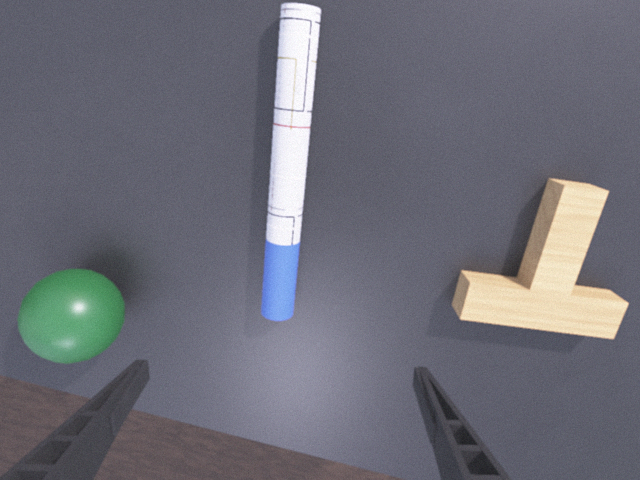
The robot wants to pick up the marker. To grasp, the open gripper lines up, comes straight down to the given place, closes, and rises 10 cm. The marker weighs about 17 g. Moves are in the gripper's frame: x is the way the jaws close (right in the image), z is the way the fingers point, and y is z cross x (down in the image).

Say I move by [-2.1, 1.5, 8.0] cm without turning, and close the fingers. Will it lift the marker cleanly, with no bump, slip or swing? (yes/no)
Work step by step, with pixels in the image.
Open fingertips: [172, 292] and [334, 296]
Their height above the table: 1.9 cm
Way in: clear.
Between the pads: nothing. They close 0.3 cm short of it.
Answer: no

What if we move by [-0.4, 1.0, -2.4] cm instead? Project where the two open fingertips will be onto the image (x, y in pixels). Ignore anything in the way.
[101, 462] and [413, 470]
